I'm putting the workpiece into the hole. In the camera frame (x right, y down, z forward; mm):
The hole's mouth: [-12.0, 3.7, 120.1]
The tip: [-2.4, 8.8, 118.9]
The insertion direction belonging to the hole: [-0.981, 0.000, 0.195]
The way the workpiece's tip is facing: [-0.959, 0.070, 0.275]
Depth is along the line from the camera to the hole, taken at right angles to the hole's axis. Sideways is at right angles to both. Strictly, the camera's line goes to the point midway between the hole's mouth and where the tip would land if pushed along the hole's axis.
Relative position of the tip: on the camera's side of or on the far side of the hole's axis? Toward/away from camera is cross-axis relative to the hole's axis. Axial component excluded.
far side

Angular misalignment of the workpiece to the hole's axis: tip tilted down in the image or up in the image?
down

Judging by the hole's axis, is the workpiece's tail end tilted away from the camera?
no

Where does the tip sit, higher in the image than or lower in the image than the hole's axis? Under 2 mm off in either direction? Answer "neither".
lower
